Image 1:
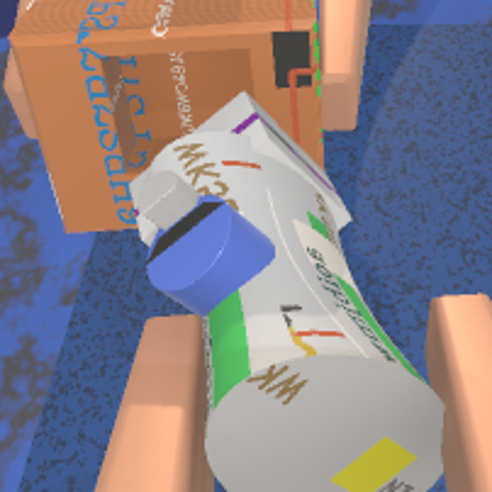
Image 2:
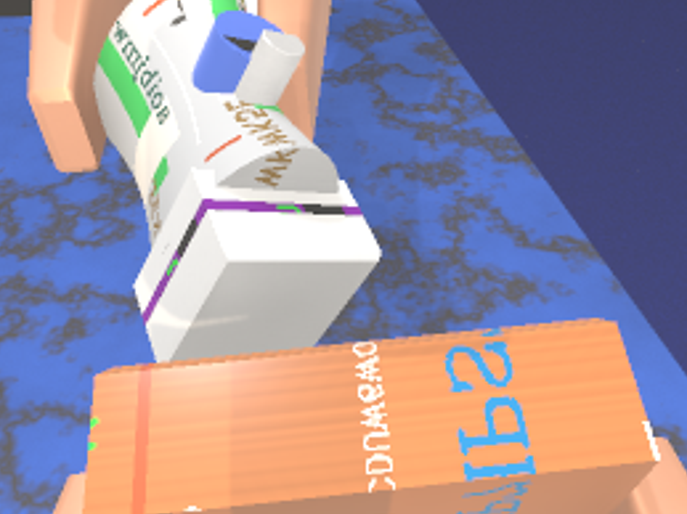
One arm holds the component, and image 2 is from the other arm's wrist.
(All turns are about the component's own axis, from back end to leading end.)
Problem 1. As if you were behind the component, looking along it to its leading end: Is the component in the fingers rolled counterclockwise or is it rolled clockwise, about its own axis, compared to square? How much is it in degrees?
32° counterclockwise
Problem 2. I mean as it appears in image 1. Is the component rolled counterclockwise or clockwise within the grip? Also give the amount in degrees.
32° counterclockwise
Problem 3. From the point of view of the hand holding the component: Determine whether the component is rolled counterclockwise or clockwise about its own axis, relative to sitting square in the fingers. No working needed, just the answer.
counterclockwise
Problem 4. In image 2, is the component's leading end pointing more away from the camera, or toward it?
toward
